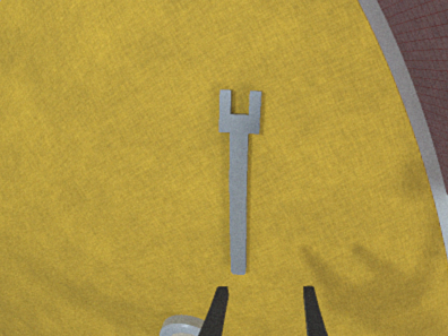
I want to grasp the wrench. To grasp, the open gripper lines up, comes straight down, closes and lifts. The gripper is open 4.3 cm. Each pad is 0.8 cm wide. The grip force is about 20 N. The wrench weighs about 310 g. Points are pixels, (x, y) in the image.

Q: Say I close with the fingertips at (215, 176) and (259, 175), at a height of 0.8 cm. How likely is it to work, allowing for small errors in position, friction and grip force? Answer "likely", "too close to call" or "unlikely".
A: too close to call
